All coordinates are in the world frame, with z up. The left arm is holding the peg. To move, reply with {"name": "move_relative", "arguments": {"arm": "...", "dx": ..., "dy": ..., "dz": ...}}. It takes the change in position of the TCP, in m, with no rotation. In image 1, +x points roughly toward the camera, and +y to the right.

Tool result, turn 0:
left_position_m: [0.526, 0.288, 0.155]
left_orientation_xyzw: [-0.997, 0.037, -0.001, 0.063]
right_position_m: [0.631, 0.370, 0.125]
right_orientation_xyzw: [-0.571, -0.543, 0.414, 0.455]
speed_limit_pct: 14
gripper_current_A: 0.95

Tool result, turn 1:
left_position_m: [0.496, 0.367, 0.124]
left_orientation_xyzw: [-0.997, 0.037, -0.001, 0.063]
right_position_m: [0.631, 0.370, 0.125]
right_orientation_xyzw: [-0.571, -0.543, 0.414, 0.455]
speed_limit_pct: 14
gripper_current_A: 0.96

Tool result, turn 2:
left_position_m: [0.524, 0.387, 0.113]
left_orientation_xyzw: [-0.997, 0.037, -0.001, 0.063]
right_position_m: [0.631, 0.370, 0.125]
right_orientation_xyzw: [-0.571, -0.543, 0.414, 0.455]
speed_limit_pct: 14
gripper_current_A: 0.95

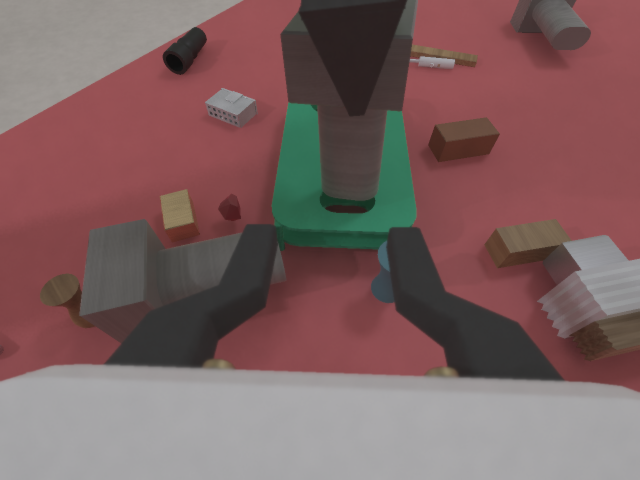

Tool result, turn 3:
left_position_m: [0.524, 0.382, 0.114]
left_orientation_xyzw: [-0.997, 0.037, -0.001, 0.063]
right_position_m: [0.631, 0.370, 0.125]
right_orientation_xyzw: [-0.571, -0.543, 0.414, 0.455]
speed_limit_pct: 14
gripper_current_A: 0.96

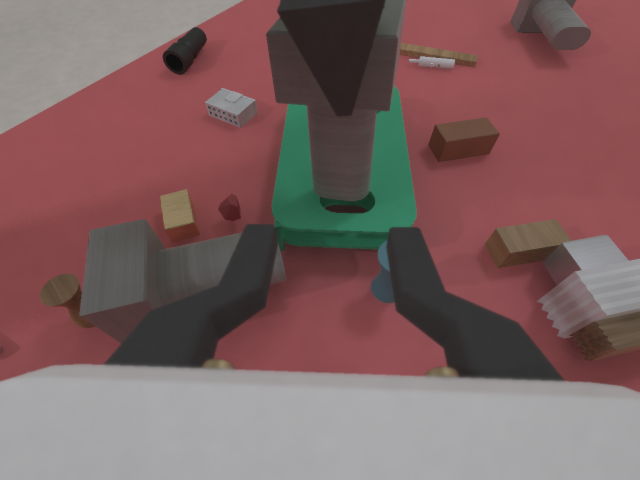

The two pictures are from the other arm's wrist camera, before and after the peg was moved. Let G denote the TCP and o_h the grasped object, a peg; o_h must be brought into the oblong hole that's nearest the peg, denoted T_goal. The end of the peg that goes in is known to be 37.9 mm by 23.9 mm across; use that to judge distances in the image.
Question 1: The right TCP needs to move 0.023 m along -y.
{"name": "move_relative", "arguments": {"arm": "right", "dx": 0.000, "dy": -0.023, "dz": 0.000}}
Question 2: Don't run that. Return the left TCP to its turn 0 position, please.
{"name": "move_relative", "arguments": {"arm": "left", "dx": 0.002, "dy": -0.094, "dz": 0.041}}
